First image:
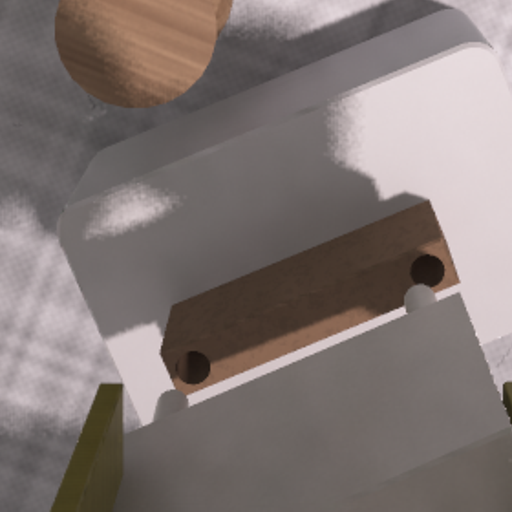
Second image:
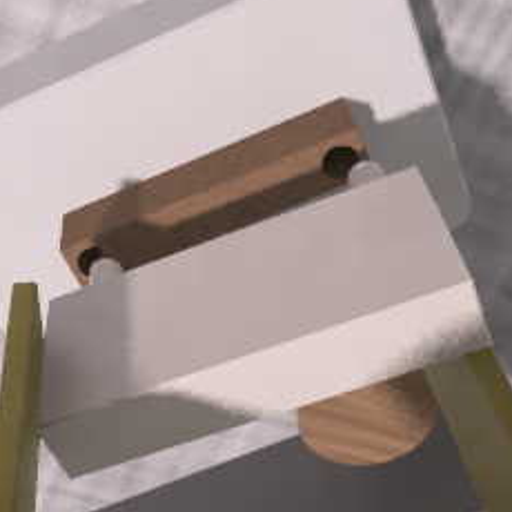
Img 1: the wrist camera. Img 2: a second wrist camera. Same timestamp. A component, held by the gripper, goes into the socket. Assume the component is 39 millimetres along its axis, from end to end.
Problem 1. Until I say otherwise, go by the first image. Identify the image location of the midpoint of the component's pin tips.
(297, 350)
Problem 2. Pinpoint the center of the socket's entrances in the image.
(310, 319)
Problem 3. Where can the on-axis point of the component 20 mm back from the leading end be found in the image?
(299, 444)
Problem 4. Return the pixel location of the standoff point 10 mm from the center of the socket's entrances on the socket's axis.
(311, 361)
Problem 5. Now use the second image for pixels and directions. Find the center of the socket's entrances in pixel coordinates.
(214, 213)
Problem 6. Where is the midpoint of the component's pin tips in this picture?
(231, 223)
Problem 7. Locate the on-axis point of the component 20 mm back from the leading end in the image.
(242, 299)
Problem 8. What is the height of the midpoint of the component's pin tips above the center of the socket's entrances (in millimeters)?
5.7
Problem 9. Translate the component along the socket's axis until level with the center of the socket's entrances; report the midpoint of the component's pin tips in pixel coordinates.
(227, 206)
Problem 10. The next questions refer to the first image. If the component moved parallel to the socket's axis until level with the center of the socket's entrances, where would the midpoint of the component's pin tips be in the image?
(297, 326)
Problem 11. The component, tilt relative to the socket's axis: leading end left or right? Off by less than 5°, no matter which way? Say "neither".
neither
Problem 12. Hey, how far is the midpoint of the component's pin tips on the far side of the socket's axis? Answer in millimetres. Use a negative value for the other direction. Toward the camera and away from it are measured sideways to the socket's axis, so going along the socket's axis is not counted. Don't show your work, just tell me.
+1.3
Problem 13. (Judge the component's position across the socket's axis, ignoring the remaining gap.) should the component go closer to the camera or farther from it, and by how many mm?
closer to the camera, 1.3 mm
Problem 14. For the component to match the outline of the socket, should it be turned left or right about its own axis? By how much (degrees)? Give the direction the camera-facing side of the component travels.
1° left
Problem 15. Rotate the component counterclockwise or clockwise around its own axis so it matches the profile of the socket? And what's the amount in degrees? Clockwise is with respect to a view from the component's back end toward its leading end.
1° counterclockwise
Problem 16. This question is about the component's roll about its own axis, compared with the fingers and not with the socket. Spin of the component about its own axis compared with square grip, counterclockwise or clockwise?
Counterclockwise
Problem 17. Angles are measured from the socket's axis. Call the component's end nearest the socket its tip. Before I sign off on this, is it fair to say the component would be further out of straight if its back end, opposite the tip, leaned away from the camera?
No
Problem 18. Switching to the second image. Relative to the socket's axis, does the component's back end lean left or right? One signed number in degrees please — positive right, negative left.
-2
